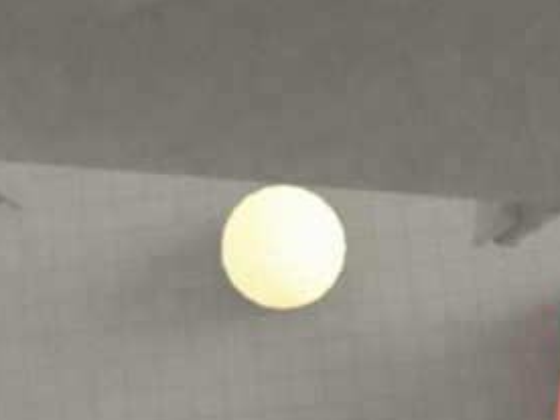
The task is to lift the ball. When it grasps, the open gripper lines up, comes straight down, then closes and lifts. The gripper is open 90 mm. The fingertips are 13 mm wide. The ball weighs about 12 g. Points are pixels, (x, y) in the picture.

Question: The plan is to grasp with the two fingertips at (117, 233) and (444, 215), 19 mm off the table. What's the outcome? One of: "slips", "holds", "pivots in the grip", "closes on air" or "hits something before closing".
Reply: holds
